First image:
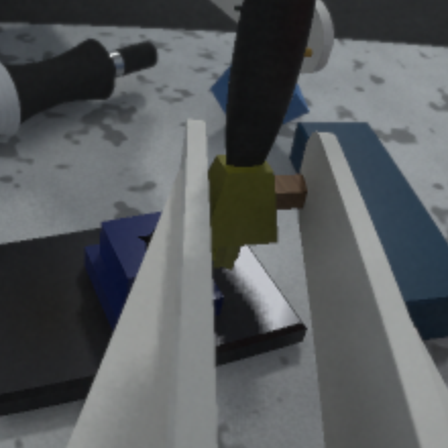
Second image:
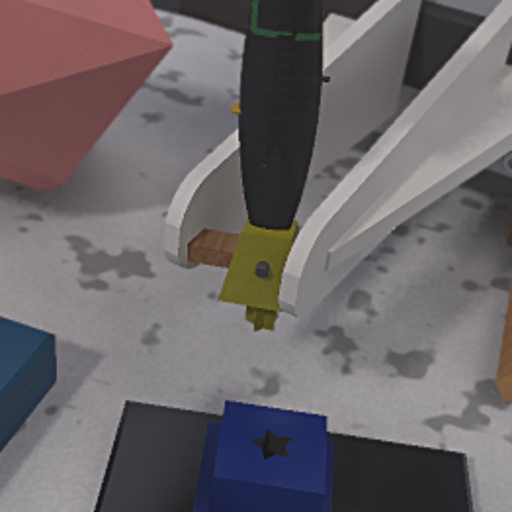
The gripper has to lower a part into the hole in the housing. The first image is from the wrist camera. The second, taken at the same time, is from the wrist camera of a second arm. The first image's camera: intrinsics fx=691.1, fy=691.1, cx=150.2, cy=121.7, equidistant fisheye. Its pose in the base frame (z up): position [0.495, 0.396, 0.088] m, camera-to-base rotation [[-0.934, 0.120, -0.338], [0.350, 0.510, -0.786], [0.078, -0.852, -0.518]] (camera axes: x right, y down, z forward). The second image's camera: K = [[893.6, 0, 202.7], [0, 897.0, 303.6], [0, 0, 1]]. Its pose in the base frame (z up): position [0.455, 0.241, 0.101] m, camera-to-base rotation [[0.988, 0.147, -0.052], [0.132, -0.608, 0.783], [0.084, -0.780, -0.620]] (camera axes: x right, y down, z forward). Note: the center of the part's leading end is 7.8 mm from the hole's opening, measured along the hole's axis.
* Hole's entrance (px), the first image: [155, 241]
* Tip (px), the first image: [222, 261]
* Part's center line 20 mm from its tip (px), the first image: [251, 135]
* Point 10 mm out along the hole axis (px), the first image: [161, 190]
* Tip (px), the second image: [262, 322]
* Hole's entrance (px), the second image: [272, 444]
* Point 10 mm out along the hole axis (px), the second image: [283, 388]
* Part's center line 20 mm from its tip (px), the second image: [271, 198]
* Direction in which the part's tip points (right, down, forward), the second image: [-0.02, 0.77, 0.64]
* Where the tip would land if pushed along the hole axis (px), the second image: [255, 365]
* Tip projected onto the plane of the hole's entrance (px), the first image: [214, 300]

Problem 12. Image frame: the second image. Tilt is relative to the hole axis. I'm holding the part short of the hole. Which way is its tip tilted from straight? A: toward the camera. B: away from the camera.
B

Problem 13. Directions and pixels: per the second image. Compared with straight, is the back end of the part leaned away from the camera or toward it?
Toward the camera

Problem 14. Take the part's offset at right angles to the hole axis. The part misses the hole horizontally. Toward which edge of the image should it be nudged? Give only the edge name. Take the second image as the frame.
right

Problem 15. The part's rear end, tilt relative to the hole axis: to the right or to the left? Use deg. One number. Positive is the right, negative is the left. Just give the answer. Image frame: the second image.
-4

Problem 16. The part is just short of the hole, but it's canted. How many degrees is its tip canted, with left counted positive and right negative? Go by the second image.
-4°

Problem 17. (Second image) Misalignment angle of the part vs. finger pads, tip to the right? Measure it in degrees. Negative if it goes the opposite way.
3

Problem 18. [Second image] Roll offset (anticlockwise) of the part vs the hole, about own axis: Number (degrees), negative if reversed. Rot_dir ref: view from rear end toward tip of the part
-6

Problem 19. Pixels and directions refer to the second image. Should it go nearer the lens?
Yes

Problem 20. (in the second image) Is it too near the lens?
No

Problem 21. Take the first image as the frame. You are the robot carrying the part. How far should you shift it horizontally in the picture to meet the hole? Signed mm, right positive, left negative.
-10 mm

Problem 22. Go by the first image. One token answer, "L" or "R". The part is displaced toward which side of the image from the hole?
R
